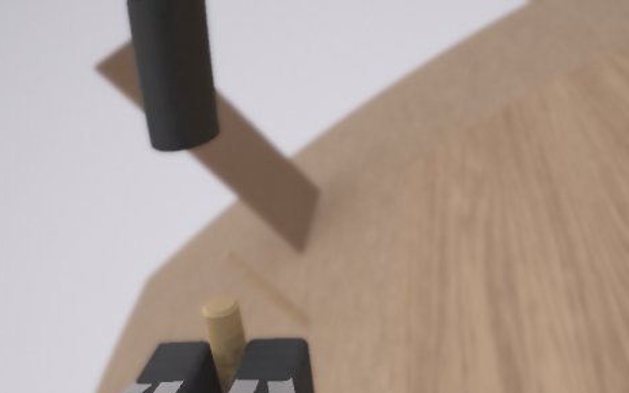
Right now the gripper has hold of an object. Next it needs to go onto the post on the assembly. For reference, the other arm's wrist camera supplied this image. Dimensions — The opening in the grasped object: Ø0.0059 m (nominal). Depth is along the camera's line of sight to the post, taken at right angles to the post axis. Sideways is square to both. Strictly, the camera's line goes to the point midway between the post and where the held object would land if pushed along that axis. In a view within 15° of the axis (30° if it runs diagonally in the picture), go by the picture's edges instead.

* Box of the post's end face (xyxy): [205, 296, 234, 312]
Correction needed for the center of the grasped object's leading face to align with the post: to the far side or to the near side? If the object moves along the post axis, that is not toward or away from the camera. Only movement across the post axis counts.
Near side
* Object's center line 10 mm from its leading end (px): (175, 74)
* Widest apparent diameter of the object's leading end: 72 px
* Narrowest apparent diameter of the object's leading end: 23 px
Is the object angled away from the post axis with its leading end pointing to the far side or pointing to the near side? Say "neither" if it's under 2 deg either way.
Far side
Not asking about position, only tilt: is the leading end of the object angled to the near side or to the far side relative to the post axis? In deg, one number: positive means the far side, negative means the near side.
9
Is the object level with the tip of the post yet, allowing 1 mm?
No
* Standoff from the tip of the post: 22.7 mm
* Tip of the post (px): (219, 304)
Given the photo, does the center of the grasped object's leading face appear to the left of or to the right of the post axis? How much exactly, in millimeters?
0.6 mm left
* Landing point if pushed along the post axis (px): (210, 275)
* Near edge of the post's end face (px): (221, 311)
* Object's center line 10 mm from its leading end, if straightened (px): (176, 72)
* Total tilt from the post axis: 9 deg
